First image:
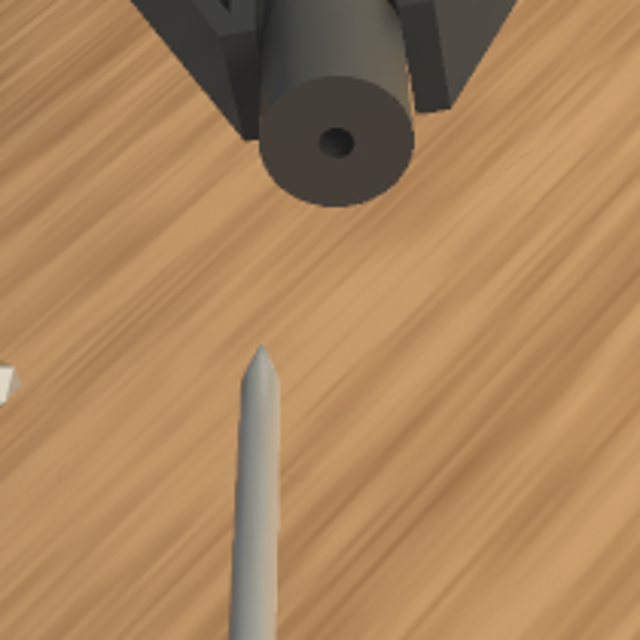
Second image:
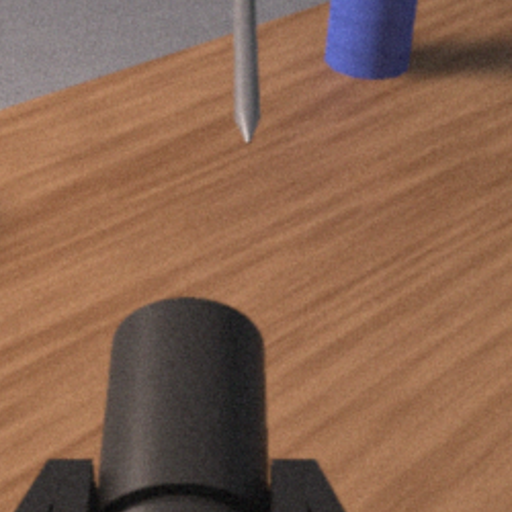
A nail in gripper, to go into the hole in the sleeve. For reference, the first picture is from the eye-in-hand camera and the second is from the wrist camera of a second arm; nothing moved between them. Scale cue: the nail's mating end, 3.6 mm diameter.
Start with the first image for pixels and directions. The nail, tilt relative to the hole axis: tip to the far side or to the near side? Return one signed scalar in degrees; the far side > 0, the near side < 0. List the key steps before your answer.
If it were straight, the nail would be seen about 40° from end-on
It's seen about 40° from end-on
Its tail end leans 40 - 40 = 0°
Answer: 0

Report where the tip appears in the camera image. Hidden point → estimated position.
(261, 346)

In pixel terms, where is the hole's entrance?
(336, 143)

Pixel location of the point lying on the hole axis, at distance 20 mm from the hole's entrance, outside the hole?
(339, 250)

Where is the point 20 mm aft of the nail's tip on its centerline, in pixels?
(256, 501)

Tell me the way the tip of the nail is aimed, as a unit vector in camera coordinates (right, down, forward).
[0.02, -0.57, 0.82]

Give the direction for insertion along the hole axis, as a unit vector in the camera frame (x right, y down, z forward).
[0.02, -0.57, 0.82]

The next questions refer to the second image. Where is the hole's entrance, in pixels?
(188, 349)

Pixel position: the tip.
(248, 142)

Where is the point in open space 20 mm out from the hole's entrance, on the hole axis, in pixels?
(192, 227)

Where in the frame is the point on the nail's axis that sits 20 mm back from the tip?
(246, 59)

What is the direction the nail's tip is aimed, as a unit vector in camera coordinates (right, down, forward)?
[0.00, 0.63, -0.78]

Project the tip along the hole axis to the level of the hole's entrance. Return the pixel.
(253, 340)

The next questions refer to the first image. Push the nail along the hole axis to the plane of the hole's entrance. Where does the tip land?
(268, 142)
